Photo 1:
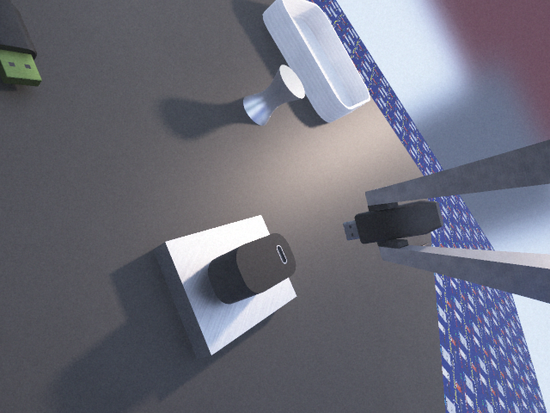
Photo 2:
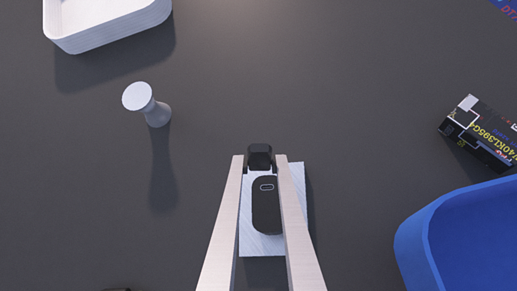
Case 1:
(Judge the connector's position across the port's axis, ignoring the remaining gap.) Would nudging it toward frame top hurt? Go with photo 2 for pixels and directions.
Yes

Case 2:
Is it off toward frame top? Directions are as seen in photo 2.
Yes

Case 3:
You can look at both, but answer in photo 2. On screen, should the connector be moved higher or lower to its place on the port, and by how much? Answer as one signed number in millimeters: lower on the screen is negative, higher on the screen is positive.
-3.1 mm

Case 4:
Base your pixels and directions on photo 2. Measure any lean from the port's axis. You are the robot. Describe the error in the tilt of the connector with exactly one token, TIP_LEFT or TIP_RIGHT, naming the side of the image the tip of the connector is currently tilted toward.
TIP_LEFT

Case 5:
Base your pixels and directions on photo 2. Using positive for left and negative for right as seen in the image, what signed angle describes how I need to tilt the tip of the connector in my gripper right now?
-11°

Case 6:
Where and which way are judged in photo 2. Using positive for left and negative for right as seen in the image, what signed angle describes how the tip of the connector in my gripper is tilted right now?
11°

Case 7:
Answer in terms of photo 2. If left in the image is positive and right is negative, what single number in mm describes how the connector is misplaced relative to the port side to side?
-2.0 mm
